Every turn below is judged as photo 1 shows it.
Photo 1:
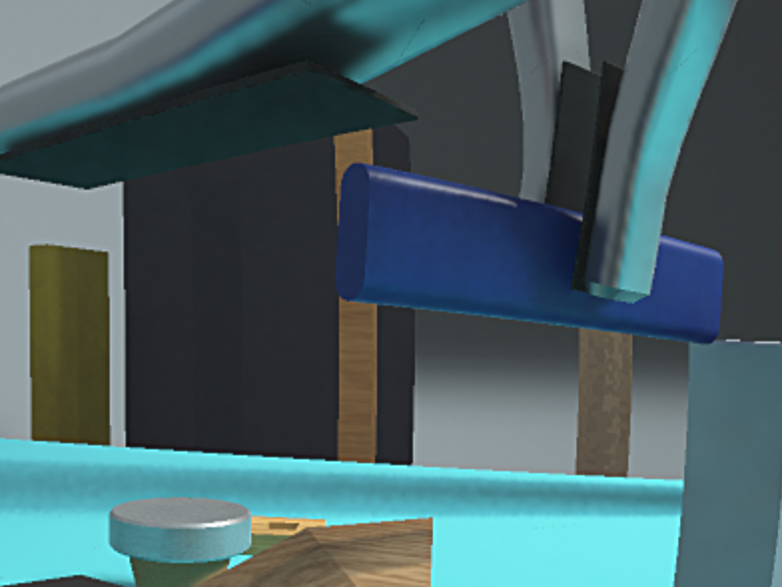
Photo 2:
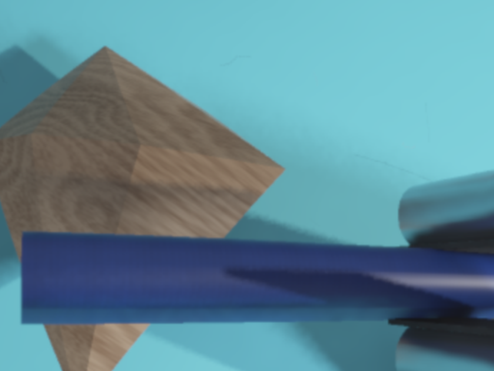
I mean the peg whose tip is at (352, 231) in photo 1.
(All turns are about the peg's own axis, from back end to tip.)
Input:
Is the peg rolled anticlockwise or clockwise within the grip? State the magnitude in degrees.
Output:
9 degrees anticlockwise
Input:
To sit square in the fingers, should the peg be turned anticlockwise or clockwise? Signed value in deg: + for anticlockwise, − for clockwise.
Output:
-9
